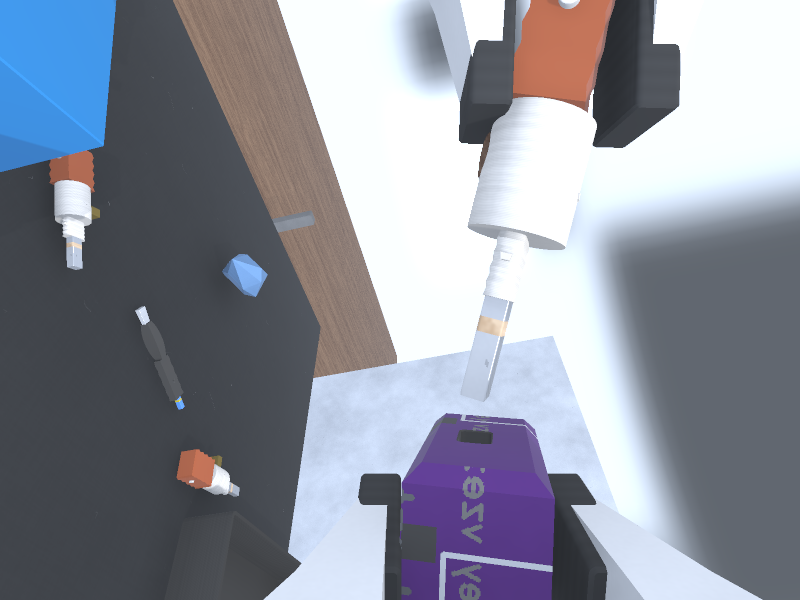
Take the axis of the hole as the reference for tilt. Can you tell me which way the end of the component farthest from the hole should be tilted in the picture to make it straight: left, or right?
Left

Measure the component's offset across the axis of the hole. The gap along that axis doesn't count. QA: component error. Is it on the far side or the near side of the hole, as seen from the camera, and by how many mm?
Far side, 5 mm
